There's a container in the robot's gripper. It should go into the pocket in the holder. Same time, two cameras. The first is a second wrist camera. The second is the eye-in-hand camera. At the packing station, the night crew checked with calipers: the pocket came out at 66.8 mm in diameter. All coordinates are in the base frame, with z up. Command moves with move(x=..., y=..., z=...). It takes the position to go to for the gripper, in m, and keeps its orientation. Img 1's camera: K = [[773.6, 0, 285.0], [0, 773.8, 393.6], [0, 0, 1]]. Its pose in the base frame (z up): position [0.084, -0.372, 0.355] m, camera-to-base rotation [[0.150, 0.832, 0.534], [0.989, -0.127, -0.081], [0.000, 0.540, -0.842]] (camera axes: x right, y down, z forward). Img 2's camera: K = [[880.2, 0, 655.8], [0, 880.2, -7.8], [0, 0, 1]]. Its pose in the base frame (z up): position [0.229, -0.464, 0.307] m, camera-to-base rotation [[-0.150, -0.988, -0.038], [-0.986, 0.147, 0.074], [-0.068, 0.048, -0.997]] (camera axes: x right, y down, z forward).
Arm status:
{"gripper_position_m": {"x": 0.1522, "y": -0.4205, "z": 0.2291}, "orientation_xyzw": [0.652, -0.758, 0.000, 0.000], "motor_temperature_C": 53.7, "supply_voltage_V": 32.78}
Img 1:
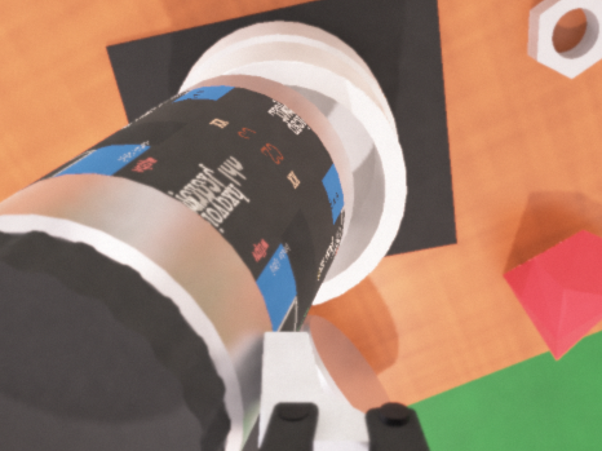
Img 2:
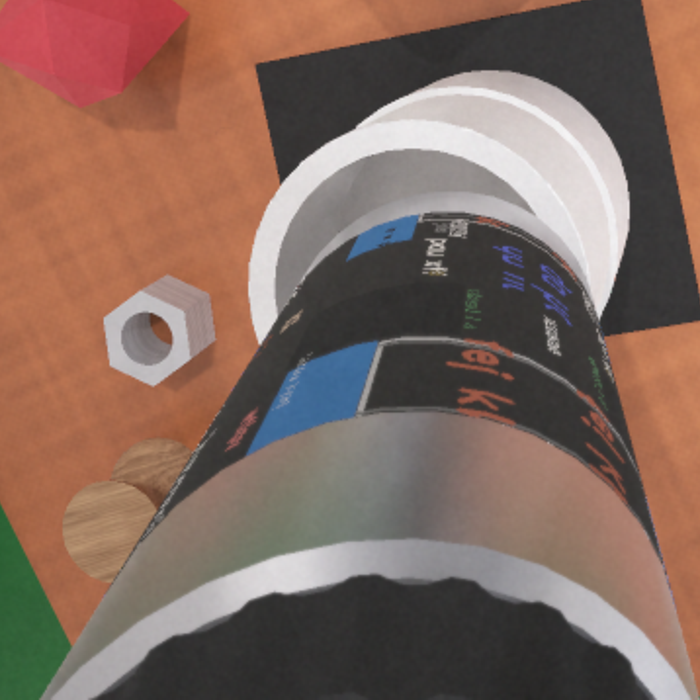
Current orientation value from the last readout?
[0.652, -0.758, 0.000, 0.000]
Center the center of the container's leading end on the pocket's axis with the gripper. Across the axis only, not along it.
move(x=0.1592, y=-0.4120, z=0.2291)
